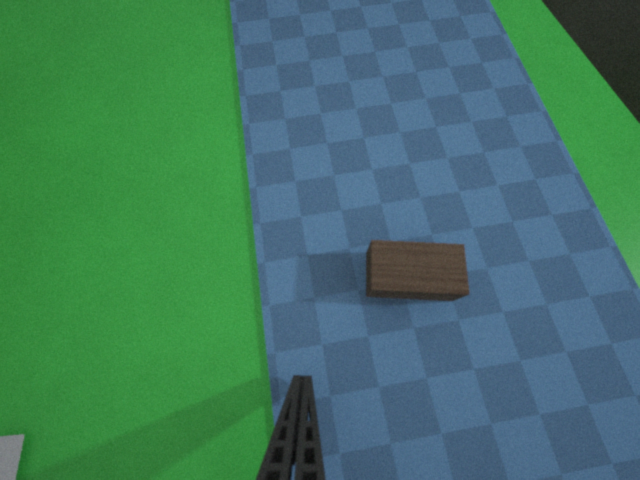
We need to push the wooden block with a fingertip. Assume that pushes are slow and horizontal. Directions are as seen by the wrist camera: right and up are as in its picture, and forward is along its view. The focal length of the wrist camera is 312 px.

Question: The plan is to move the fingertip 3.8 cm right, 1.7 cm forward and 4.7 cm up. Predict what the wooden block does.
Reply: It slides, and turns clockwise by about 20° (seen from above).

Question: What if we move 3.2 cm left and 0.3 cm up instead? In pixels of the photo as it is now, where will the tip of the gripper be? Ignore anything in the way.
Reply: (236, 376)
